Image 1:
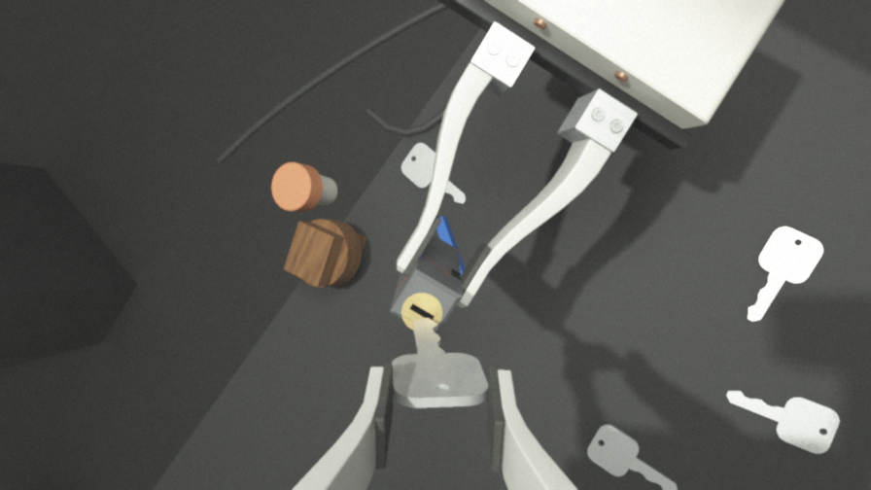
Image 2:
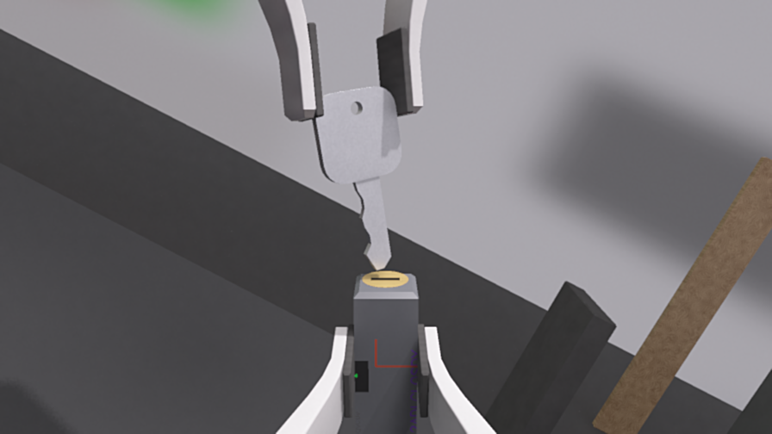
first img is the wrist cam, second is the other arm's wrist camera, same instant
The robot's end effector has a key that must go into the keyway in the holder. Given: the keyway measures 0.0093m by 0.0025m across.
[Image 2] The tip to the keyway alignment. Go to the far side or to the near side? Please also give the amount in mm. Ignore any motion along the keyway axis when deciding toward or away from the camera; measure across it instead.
1.2 mm to the near side
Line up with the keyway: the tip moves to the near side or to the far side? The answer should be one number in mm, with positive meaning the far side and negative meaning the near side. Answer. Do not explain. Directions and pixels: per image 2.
-1.2
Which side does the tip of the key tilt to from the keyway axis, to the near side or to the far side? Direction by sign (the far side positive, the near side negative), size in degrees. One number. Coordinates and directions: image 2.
+1
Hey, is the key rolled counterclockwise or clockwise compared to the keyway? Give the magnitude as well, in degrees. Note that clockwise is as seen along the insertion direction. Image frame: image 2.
30° counterclockwise
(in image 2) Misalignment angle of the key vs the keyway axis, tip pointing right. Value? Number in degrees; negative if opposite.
+8
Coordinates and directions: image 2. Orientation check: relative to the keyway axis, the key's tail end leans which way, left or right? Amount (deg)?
8° left
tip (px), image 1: (424, 320)
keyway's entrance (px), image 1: (422, 312)
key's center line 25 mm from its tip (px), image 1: (431, 351)
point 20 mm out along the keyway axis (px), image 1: (419, 332)
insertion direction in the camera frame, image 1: [0.02, -0.22, 0.98]
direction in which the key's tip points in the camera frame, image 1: [-0.11, -0.28, 0.95]
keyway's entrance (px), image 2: (385, 279)
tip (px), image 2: (379, 268)
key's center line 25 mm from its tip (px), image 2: (367, 192)
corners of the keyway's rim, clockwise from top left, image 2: (370, 277), (399, 277), (399, 280), (370, 280)
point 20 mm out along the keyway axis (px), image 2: (385, 218)
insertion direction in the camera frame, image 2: [0.00, 0.97, 0.24]
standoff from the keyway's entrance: 3.2 mm
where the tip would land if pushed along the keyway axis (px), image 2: (379, 277)
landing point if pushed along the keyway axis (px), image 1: (425, 317)
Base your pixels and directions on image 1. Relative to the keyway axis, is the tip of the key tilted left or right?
left
